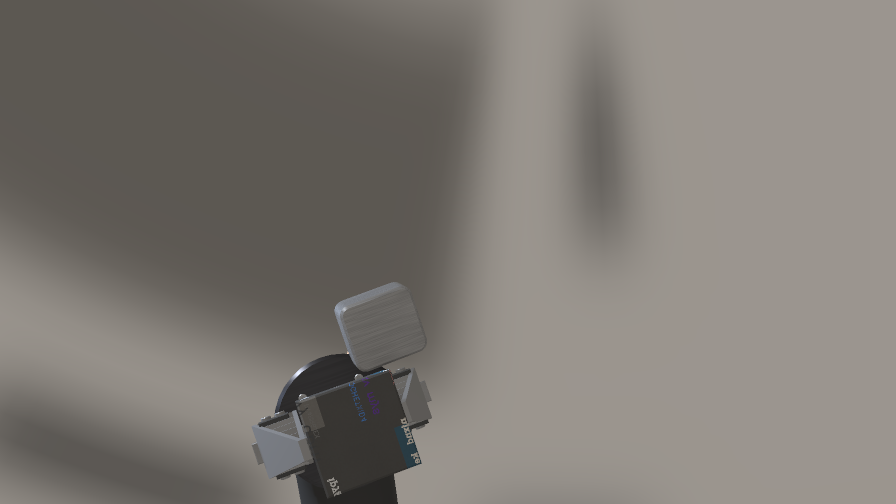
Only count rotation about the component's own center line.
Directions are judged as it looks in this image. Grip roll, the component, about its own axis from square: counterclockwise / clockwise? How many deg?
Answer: 0°
